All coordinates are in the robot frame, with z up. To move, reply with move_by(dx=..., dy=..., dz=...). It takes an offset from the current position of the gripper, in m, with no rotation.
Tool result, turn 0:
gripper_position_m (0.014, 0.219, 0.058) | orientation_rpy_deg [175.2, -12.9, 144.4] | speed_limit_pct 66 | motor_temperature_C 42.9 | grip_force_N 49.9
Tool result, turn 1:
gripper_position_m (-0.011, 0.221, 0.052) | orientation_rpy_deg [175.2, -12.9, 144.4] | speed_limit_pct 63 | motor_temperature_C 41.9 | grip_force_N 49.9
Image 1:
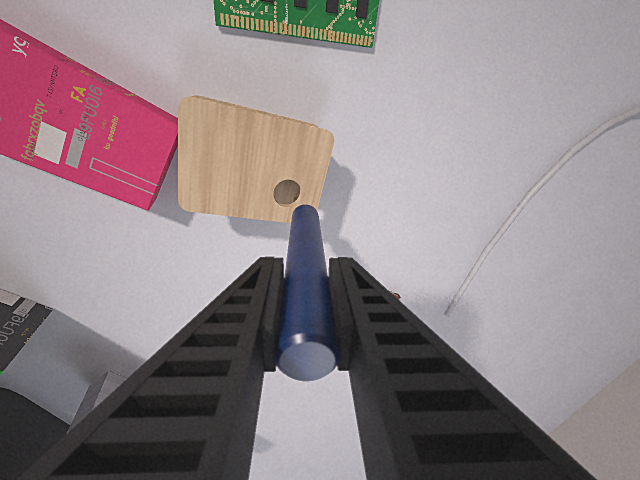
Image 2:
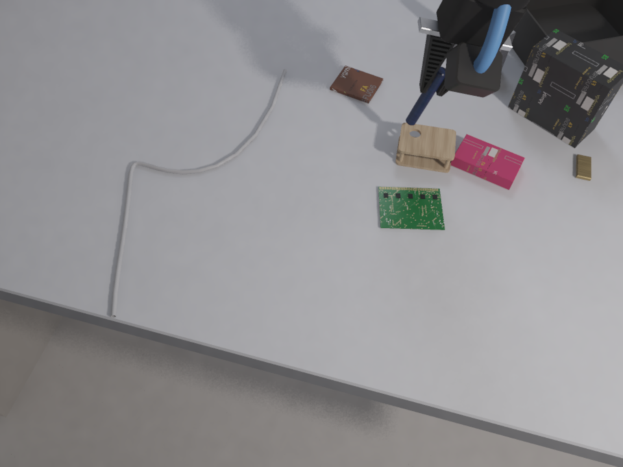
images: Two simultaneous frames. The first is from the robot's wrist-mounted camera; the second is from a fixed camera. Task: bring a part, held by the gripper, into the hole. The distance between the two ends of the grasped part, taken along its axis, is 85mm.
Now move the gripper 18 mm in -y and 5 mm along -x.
move_by(dx=-0.005, dy=-0.018, dz=0.000)
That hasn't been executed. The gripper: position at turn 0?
(0.014, 0.219, 0.058)
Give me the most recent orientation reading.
[175.2, -12.9, 144.4]
